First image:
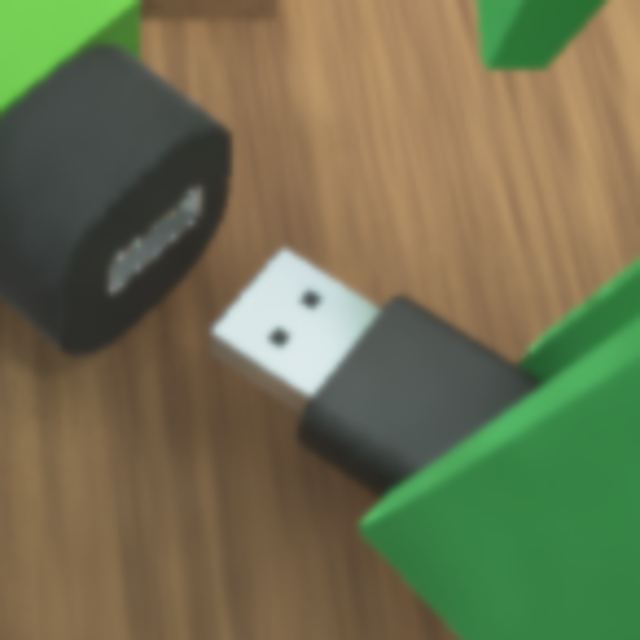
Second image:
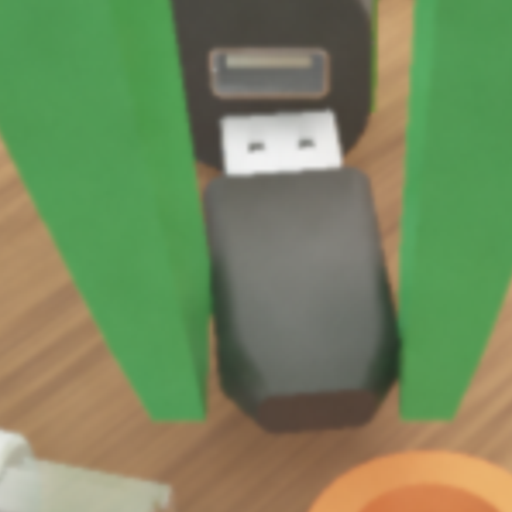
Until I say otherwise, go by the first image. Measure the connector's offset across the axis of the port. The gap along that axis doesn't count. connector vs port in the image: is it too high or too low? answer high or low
high
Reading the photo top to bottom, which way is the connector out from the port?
Toward the top
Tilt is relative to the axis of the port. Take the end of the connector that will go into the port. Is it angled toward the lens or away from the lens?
Toward the lens
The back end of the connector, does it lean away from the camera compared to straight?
Yes
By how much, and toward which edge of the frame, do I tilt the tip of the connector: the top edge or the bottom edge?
5.9° toward the top edge
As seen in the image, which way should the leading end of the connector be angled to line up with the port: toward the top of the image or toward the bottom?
top
